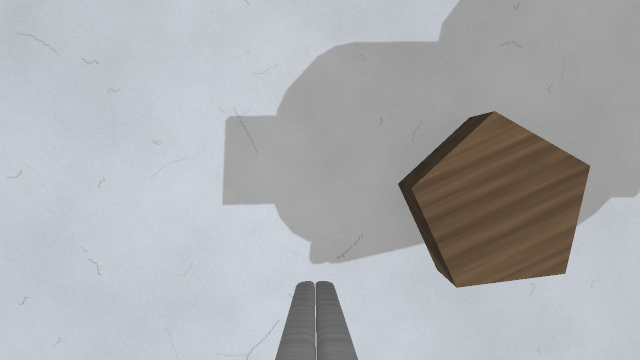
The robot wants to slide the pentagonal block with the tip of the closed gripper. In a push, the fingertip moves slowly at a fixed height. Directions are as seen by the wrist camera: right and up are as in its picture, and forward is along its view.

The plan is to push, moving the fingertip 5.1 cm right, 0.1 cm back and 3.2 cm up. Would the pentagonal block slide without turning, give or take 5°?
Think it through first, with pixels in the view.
The push goes from (315, 288) to (482, 183).
In the view, it goes mostly right.
The center of mass is at (489, 202). Projected to the push's height, it's at (496, 203).
The push's line passes above the center of mass.
Pushing right, above the center of mass, turns it clockwise.
Answer: No

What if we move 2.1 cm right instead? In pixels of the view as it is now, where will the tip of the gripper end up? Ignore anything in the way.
(385, 288)
